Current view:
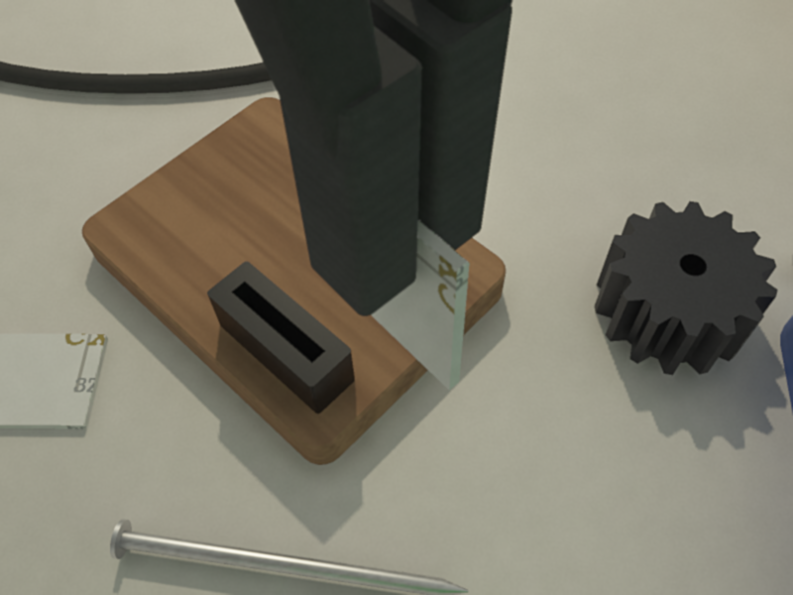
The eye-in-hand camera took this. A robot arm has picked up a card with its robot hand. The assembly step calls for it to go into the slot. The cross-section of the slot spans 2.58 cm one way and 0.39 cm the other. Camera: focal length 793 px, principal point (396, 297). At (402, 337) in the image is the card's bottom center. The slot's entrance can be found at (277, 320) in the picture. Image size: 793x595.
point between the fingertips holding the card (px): (397, 246)
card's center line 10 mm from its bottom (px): (401, 304)
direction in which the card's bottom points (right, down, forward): [0.03, 0.55, 0.83]
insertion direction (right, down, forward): [0.02, 0.53, 0.85]
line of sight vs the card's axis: 31°
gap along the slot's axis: 33.9 mm
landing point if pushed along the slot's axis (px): (404, 420)
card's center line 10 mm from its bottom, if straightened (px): (402, 305)
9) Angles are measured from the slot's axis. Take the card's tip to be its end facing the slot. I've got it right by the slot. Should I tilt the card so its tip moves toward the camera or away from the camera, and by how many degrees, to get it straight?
Tip away from the camera, 2°
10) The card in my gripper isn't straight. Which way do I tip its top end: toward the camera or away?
Toward the camera.
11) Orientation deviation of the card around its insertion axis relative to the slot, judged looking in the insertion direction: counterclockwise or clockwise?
clockwise
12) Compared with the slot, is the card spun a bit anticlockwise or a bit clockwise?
clockwise
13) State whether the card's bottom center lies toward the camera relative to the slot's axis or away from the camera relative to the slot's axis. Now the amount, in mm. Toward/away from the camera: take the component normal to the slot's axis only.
toward, 28.0 mm
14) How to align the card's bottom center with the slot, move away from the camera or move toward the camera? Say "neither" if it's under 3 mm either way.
away
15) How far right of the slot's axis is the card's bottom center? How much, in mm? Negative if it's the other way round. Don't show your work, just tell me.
22.2
